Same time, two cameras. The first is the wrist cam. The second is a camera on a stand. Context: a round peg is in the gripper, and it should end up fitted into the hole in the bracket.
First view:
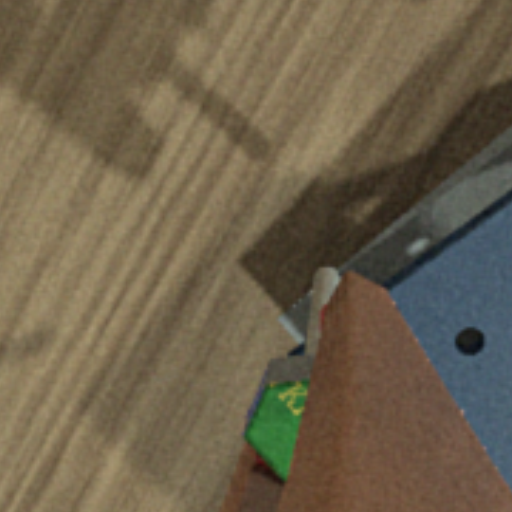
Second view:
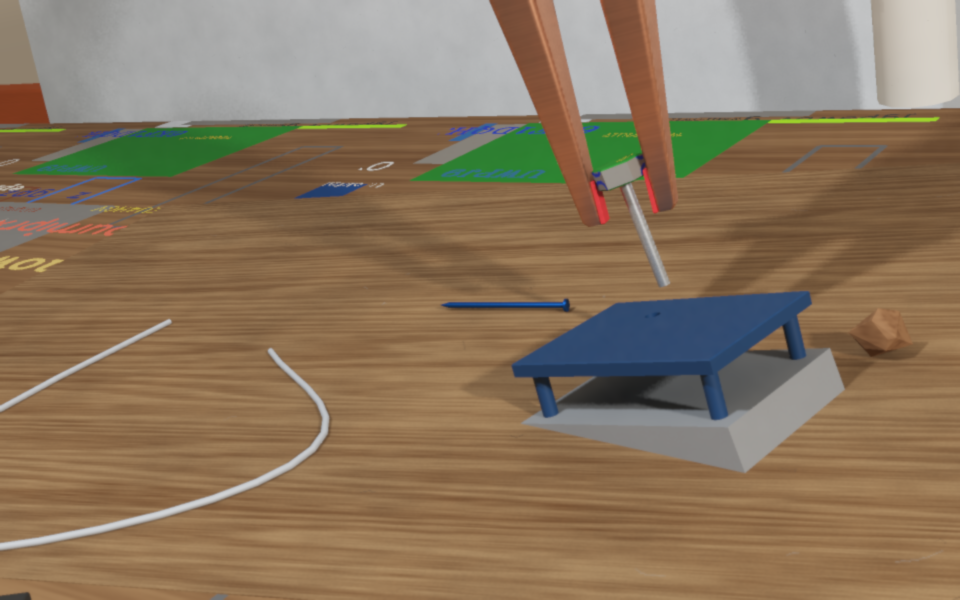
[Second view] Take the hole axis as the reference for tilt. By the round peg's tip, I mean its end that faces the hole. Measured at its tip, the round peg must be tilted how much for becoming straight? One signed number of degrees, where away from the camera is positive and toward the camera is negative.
+2°
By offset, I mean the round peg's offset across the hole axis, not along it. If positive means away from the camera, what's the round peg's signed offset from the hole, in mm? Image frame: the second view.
+26.0 mm
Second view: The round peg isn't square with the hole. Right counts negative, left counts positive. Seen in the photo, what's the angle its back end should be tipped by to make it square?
-7°
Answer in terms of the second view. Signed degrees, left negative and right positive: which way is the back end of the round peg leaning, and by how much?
-7°
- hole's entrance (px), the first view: (470, 341)
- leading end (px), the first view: (326, 278)
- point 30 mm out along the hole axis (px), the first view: (495, 424)
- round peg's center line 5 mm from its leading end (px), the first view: (325, 292)
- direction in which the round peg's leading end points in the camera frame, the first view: [0.06, -0.49, 0.87]
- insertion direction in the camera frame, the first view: [0.00, -0.39, 0.92]
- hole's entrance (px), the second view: (652, 315)
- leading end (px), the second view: (664, 284)
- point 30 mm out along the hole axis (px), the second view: (629, 225)
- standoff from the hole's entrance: 2.4 mm
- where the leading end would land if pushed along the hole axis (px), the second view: (666, 291)
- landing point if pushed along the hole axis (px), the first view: (326, 273)
